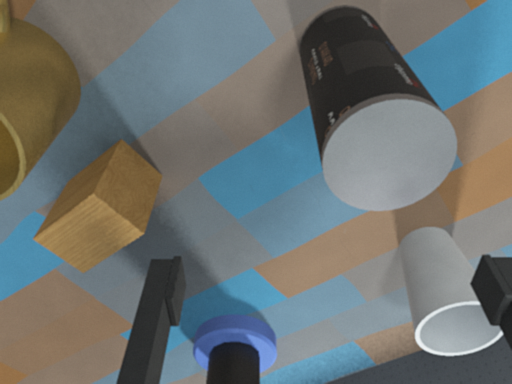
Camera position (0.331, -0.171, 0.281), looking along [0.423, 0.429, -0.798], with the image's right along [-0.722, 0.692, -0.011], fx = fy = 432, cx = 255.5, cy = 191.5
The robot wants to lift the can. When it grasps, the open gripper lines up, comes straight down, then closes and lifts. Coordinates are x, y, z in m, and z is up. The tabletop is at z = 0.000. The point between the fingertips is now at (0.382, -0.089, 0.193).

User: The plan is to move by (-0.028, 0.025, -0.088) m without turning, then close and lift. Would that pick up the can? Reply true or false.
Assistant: true
